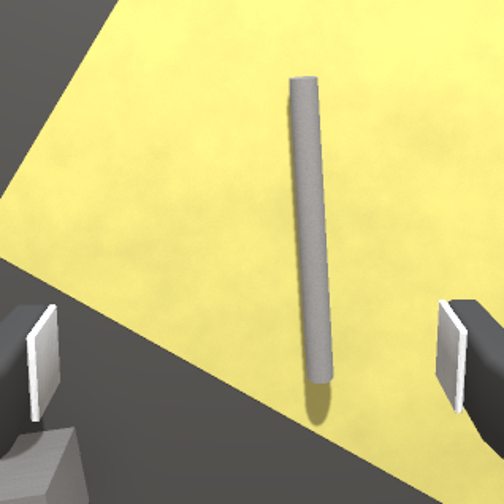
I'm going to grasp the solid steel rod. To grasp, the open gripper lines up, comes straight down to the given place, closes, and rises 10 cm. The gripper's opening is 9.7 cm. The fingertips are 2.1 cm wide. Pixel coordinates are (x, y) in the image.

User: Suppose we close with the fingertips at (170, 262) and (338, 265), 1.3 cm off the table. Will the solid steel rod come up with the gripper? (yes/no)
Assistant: no
